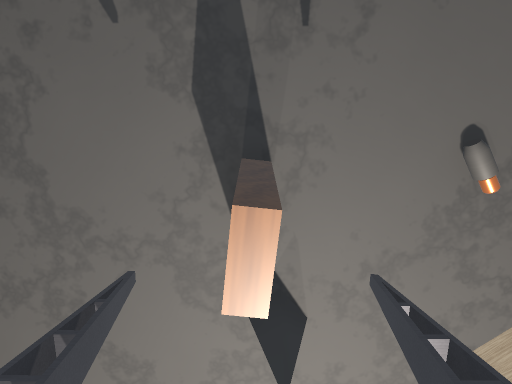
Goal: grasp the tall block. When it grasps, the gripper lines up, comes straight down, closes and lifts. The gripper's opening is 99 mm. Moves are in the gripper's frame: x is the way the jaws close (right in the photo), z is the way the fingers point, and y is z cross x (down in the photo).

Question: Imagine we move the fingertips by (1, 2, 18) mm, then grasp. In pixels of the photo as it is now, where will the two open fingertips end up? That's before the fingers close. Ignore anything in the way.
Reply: (150, 261) and (361, 264)

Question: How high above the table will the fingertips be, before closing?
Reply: 116 mm

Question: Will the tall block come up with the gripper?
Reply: Yes

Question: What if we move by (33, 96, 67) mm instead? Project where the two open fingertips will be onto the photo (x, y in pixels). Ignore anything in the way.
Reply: (225, 364) and (377, 366)

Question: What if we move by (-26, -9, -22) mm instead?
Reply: (44, 281) and (318, 285)
